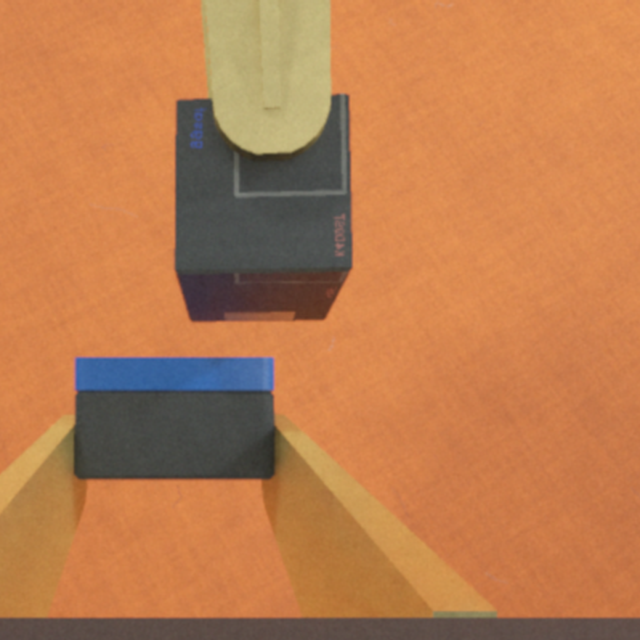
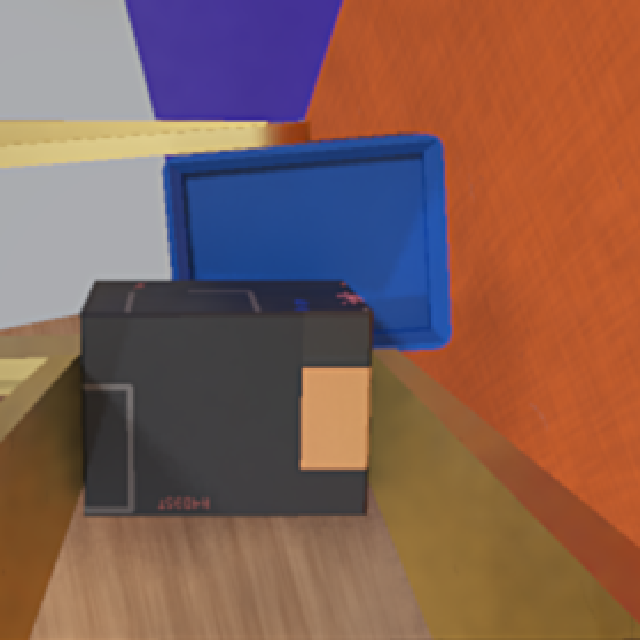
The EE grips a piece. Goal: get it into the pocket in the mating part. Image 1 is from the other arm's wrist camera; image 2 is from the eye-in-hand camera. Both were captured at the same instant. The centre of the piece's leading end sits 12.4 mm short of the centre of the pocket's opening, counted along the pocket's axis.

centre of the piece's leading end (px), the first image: (259, 300)
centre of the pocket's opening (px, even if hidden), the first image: (174, 368)
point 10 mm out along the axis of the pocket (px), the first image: (174, 324)
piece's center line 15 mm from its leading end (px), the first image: (259, 229)
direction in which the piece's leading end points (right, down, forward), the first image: [-0.01, 0.99, -0.11]
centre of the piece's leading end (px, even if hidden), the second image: (218, 367)
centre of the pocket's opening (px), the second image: (307, 253)
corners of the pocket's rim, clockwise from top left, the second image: (179, 173), (425, 152), (433, 332), (194, 349)
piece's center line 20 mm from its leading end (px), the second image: (222, 394)
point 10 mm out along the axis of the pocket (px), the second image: (310, 260)
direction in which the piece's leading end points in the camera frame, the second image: [0.01, -0.19, 0.98]
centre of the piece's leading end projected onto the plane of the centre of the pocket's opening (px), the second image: (219, 352)
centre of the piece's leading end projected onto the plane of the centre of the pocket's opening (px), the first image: (260, 360)
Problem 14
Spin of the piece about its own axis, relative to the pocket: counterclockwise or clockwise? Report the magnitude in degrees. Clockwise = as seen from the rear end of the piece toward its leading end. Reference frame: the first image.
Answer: 5° clockwise
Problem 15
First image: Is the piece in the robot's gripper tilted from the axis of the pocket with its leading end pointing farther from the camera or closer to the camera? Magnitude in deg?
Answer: 4° closer
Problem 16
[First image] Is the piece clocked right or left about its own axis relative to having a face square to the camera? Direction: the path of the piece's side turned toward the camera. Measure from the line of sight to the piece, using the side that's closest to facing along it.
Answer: right
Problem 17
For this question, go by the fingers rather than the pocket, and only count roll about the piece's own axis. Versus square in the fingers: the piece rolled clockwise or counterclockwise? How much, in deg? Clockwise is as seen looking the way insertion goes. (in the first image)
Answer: 1° clockwise
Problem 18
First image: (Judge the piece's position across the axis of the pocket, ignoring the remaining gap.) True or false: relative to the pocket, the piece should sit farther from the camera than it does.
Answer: True
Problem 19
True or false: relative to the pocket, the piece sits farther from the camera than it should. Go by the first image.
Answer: False
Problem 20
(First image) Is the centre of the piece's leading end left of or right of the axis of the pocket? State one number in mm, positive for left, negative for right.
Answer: -18.5
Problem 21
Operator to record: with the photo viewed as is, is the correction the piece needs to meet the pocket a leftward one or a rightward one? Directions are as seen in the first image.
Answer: Leftward
